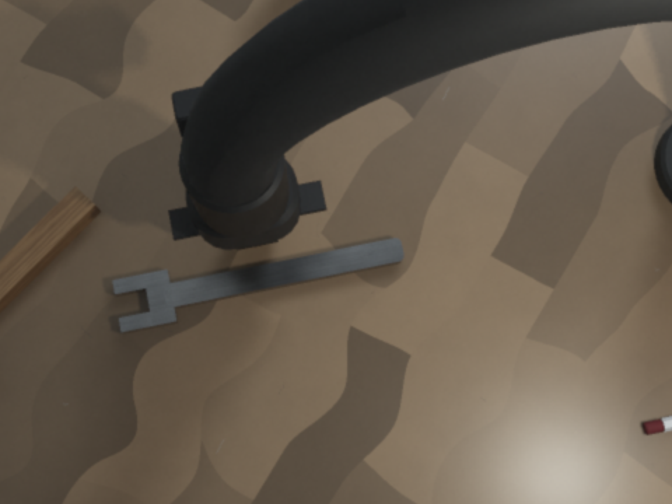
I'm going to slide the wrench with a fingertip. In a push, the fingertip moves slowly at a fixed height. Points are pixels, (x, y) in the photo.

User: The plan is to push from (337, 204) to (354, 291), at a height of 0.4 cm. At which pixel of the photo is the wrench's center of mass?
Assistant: (247, 281)

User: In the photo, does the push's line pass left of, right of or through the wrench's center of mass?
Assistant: Right of it

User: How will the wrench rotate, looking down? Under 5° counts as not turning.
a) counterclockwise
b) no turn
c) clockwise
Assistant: c
